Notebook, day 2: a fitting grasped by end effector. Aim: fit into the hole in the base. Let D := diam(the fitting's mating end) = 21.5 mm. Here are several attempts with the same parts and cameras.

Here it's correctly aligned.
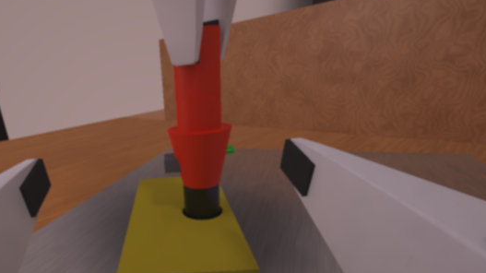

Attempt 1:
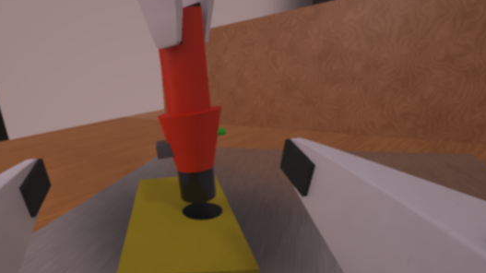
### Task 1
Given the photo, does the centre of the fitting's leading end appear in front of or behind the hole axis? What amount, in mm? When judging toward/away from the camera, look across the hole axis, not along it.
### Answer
Behind, 1.1 mm
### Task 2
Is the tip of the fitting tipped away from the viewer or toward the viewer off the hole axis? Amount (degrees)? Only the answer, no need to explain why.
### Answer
Toward, 2°
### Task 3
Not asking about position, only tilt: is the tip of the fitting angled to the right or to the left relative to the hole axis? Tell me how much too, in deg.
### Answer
Right, 4°
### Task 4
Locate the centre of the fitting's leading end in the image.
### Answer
(198, 196)
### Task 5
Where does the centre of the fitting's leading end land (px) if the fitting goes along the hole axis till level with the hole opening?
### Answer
(199, 209)
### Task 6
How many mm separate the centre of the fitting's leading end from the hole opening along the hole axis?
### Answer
9.0 mm

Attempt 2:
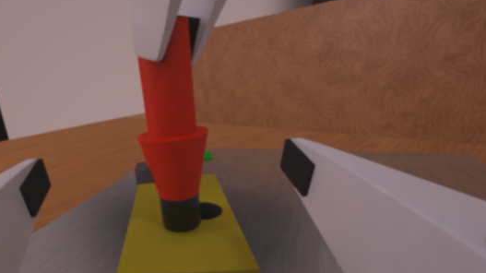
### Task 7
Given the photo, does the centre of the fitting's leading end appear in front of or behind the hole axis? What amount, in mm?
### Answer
In front, 18.3 mm
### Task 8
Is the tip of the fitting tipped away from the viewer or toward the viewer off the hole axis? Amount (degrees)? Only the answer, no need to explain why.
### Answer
Away, 1°
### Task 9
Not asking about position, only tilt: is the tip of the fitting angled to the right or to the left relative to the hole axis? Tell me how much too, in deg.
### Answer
Right, 2°
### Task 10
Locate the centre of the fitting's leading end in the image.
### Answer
(182, 222)
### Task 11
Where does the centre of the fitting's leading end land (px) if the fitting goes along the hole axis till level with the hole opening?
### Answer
(182, 226)
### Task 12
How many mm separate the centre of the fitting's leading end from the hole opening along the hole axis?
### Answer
2.1 mm

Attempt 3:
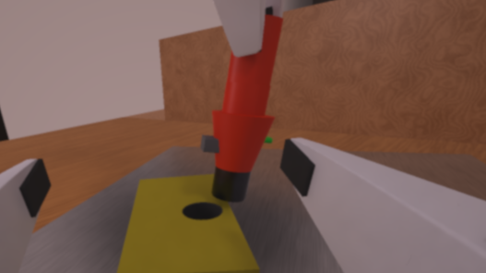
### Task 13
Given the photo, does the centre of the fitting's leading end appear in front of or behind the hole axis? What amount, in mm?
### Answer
Behind, 10.2 mm
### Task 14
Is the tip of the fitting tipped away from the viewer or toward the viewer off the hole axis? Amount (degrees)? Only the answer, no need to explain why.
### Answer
Toward, 4°
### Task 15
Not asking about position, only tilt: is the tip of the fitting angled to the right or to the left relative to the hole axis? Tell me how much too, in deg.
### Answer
Left, 9°
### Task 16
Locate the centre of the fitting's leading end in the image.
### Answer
(228, 196)
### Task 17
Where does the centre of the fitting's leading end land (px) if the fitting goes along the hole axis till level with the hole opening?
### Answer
(228, 203)
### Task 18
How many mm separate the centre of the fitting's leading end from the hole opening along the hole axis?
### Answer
4.9 mm

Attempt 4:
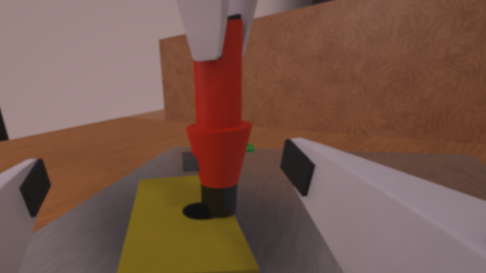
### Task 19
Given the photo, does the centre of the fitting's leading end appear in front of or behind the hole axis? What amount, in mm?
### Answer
In front, 1.9 mm
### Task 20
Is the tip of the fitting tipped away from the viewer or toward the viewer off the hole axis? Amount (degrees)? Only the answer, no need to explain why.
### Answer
0°
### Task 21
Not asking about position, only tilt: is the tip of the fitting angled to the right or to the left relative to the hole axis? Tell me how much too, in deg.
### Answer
0°
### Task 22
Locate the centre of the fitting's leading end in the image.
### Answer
(219, 210)
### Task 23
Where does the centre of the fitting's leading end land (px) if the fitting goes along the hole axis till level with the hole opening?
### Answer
(219, 211)
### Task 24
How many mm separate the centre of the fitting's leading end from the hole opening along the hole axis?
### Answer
1.0 mm

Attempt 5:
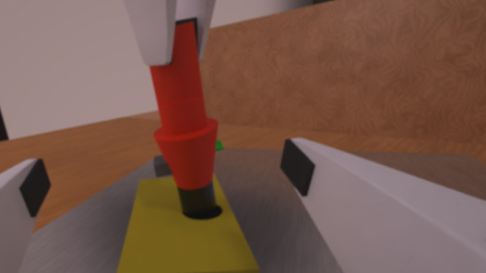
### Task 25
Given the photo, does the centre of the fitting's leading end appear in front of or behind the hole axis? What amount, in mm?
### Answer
Behind, 1.3 mm
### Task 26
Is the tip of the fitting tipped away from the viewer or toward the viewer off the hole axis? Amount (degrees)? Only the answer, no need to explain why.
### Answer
Away, 8°
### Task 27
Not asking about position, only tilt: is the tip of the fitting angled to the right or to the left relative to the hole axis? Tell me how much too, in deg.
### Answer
Right, 6°
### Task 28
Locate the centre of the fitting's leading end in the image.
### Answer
(198, 206)
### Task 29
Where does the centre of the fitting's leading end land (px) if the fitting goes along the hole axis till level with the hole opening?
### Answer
(199, 209)
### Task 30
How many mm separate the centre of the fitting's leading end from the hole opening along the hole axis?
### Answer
2.1 mm

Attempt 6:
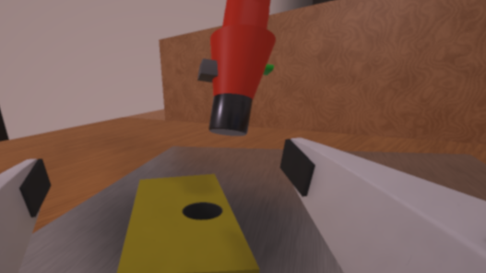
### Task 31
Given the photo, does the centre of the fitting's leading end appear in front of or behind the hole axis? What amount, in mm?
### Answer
Behind, 5.3 mm
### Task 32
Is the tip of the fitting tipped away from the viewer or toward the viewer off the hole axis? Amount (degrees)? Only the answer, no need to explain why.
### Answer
Toward, 21°
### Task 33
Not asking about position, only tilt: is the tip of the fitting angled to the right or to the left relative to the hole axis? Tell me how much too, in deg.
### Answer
Left, 10°
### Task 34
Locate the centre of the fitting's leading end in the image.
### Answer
(227, 132)
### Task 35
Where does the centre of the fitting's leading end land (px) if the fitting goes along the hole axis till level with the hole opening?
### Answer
(227, 206)
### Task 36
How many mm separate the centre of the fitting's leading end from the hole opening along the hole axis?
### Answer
45.9 mm

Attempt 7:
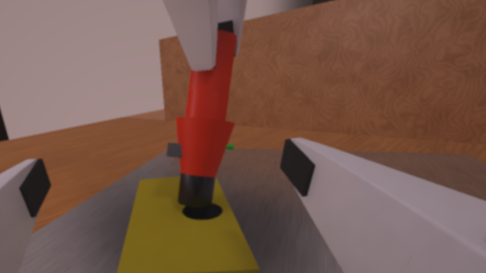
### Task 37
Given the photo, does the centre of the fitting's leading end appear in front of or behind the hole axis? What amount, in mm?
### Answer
Behind, 2.6 mm
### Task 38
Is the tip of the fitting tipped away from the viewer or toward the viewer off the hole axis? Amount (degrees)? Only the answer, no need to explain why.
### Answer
Toward, 15°
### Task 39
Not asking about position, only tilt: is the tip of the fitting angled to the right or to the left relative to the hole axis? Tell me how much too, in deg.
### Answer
Left, 10°
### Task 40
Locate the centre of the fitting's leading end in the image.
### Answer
(194, 204)
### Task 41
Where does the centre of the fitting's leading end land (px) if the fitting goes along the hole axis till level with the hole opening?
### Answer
(194, 208)
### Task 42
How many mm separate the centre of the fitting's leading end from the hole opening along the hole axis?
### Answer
3.2 mm
